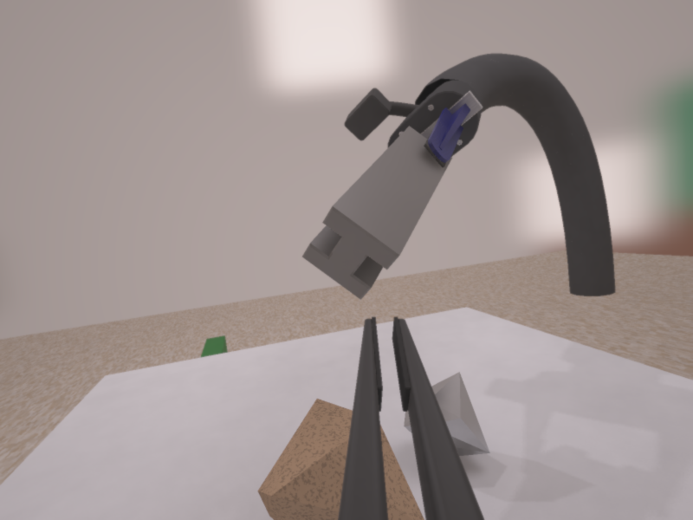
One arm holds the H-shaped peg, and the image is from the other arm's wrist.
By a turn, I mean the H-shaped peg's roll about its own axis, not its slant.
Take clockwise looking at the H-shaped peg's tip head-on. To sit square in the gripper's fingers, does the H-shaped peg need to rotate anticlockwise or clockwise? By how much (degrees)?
14° clockwise
